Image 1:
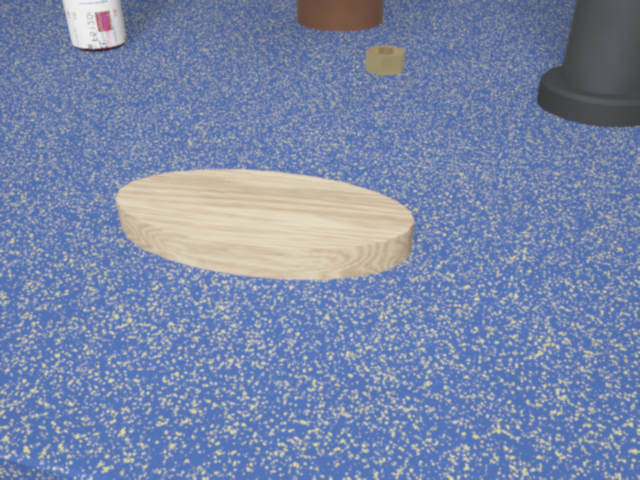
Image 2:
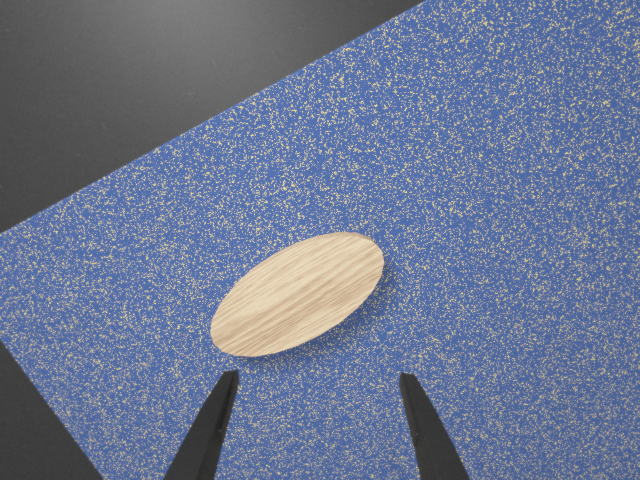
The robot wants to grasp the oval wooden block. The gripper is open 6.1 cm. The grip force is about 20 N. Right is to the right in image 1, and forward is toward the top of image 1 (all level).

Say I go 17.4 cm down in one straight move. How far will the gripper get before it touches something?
About 15.3 cm
